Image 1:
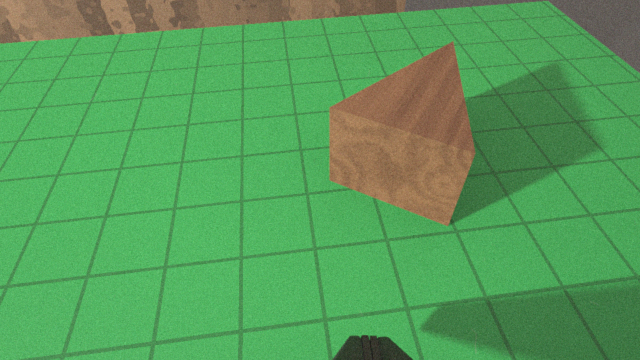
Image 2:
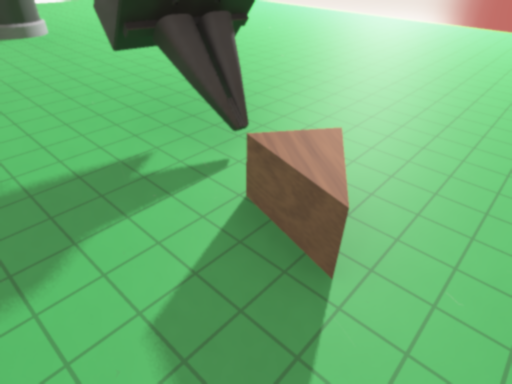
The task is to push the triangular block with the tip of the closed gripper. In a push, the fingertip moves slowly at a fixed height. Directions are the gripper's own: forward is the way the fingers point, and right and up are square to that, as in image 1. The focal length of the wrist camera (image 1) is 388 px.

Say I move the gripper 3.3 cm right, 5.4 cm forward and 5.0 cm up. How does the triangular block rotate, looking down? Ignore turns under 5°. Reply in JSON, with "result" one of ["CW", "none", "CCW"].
{"result": "CCW"}

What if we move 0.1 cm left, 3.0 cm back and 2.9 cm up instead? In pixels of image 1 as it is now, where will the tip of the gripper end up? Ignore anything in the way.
(377, 282)
